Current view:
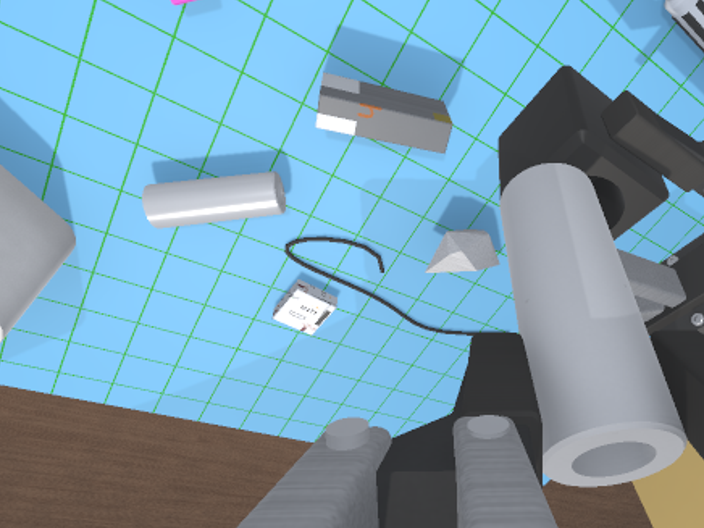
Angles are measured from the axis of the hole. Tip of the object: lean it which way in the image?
Right

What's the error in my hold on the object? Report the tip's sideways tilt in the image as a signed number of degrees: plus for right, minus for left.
-4°

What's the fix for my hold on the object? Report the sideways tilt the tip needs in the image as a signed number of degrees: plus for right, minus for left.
4°

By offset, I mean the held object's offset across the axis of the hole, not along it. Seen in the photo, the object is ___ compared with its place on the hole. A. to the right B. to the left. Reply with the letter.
B

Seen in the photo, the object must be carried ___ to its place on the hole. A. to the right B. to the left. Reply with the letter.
A

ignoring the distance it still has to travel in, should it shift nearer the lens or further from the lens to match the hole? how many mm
further from the lens, 17.2 mm

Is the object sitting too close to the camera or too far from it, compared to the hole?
Too close

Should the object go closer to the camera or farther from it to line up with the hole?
Farther
